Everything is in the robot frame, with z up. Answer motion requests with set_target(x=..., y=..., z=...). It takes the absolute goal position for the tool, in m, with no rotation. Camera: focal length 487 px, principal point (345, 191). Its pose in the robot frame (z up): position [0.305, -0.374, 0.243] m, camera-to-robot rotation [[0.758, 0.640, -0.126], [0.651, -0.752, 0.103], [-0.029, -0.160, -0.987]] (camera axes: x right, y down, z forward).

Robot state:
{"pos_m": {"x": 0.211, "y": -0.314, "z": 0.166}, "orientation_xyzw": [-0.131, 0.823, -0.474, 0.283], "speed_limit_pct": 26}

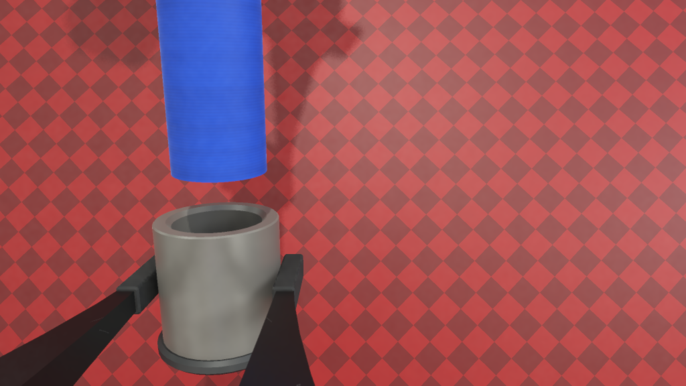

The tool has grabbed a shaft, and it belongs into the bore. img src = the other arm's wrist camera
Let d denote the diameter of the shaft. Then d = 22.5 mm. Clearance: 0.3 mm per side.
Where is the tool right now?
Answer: {"x": 0.211, "y": -0.314, "z": 0.166}

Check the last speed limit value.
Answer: 26%

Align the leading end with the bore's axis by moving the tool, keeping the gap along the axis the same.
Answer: set_target(x=0.207, y=-0.314, z=0.160)
